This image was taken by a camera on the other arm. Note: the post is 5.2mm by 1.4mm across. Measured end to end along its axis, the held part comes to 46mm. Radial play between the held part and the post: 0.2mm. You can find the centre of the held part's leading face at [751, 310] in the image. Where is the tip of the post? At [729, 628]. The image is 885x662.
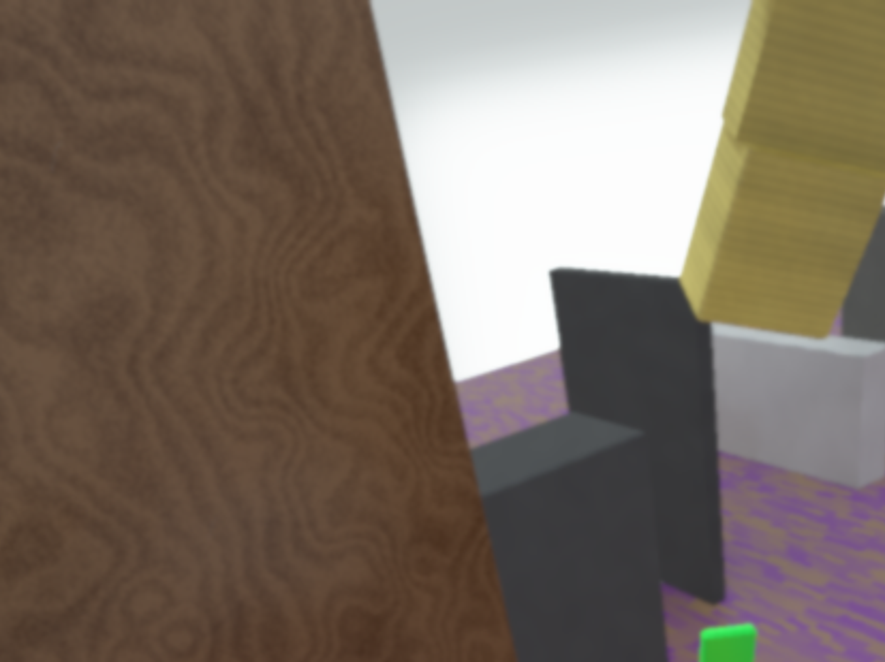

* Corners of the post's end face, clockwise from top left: [700, 628], [753, 622], [758, 629], [704, 635]
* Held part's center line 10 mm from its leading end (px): [804, 159]
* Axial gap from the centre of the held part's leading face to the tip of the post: 26.9 mm
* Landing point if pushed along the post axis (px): [729, 628]
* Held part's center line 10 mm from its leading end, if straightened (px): [763, 148]
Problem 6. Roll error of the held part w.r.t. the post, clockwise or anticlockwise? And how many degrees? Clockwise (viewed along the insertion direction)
0°
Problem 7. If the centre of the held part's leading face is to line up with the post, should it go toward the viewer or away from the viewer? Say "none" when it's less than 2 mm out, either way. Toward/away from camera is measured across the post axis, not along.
none
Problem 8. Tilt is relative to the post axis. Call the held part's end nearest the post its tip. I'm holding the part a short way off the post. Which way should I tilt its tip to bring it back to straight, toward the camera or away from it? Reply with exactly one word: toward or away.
toward
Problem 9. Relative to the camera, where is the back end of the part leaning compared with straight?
Toward the camera
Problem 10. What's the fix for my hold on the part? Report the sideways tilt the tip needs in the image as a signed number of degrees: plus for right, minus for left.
16°
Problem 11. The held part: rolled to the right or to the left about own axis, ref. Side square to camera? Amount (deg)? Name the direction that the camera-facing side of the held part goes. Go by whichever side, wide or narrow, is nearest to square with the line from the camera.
24° right
